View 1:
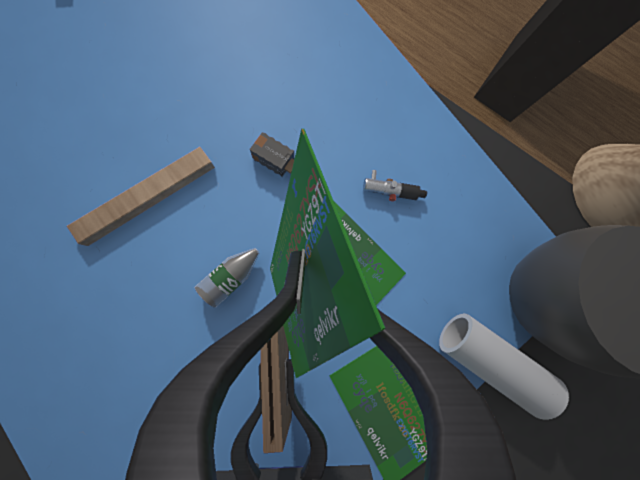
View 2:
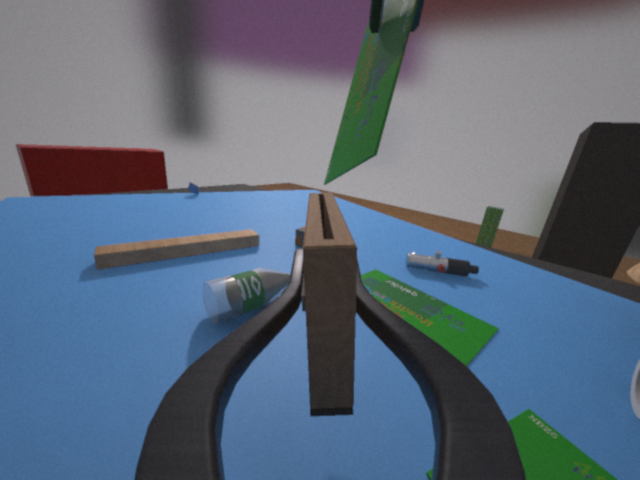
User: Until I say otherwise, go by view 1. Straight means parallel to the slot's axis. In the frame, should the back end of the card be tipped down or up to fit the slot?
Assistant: down
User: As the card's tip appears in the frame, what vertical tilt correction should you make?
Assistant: Tip tilted up
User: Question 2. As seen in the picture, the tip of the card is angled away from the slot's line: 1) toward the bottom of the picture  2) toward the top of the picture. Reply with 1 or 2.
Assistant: 1
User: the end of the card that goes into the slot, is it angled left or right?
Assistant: left
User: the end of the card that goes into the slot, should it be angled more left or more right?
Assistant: right
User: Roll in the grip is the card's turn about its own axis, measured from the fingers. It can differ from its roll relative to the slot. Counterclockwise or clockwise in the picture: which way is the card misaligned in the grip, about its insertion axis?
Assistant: counterclockwise
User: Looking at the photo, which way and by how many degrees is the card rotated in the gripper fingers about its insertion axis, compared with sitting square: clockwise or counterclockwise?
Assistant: counterclockwise, 18°
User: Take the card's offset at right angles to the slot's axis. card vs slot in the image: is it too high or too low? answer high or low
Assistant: high
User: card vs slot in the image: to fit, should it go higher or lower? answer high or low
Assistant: low
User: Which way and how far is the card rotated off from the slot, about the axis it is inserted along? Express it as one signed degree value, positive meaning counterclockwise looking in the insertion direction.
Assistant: +11°
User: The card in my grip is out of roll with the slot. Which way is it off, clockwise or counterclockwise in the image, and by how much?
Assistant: Counterclockwise, by 11°.
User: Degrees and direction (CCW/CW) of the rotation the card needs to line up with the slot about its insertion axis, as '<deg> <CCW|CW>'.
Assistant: 11 CW
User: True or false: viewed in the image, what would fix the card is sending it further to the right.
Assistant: False
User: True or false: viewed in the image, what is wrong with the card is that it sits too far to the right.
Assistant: True
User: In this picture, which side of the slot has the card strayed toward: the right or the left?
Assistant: It has strayed toward the right.
